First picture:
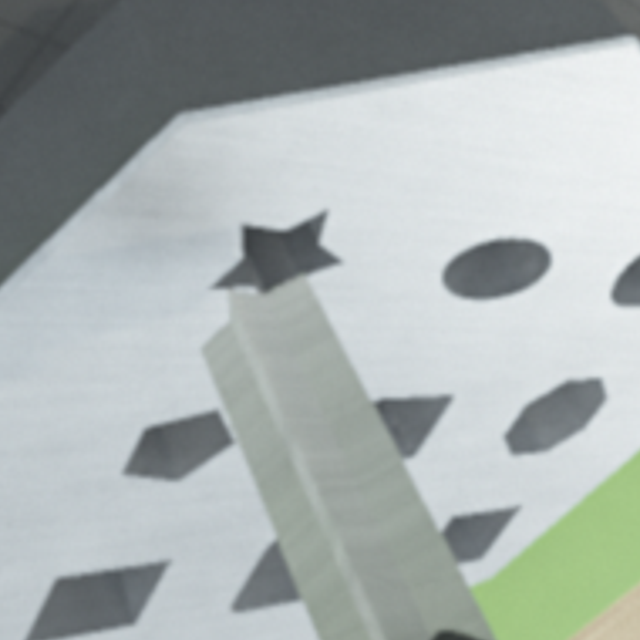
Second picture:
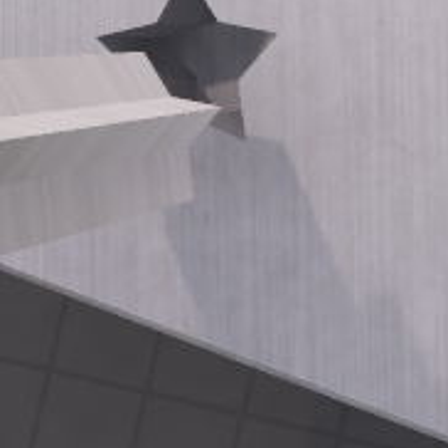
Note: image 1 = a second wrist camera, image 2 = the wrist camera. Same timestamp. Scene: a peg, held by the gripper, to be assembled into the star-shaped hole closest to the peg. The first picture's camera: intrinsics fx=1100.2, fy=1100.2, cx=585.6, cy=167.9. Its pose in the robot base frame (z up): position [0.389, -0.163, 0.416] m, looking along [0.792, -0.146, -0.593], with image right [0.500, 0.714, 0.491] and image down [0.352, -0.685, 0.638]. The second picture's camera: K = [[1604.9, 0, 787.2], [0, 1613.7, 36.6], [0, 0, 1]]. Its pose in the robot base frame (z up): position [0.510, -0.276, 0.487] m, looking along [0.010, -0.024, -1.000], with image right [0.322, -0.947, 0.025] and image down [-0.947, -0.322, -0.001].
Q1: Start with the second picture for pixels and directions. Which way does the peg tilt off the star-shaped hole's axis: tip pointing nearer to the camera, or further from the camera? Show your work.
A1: If it were straight, the peg would be seen about 20° from end-on
It's seen about 23° from end-on
Its back end leans 23 - 20 = 3° further from the camera, so its tip points nearer to the camera
So: nearer

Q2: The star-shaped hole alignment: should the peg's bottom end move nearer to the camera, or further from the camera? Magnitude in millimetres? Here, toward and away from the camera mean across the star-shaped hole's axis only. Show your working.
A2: The second picture: tip at [148, 133], star-shaped hole at [187, 64]
The first picture: tip at [261, 316], star-shaped hole at [280, 259]
Let g be the gap along the axis, d the offset away from the second picture's camera, and s the offset downward in the second picture
s ≈ 6.5 mm
In the second picture it looks 3.9 mm out along the axis: 0.33 g + 0.94 d - 0.05 s = 3.9
In the first picture it looks 5.3 mm out along the axis: 0.76 g - 0.53 d - 0.37 s = 5.3
Solving: g = 10.7 mm, d = 0.8 mm
So: nearer, 0.8 mm

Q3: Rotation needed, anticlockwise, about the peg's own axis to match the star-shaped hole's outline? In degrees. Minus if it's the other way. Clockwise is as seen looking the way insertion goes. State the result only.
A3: 0

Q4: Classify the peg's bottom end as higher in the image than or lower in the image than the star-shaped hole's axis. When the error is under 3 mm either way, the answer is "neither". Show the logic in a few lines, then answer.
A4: Tip at [148, 133], star-shaped hole at [187, 64]
Gap along the axis ≈ 10.7 mm
Pushed straight in, it lands at [186, 127]
Its miss has a component of 62.1 px toward the bottom of the picture
Scale that way ≈ 9.6 px/mm
Offset = 62.1 / 9.6 = 6.5 mm
So: lower

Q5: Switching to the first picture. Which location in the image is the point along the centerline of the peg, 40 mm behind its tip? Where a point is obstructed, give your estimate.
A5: [390, 589]

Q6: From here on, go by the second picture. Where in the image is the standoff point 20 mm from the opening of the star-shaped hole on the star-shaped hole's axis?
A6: [112, 68]

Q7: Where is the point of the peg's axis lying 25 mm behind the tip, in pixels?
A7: [21, 155]

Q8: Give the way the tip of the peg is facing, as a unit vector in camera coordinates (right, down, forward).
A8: [0.02, -0.01, 1.00]

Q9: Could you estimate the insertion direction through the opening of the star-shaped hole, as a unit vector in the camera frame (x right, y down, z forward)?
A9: [-0.03, 0.00, 1.00]

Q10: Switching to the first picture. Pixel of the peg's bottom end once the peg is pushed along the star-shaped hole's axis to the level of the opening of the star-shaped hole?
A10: [235, 256]
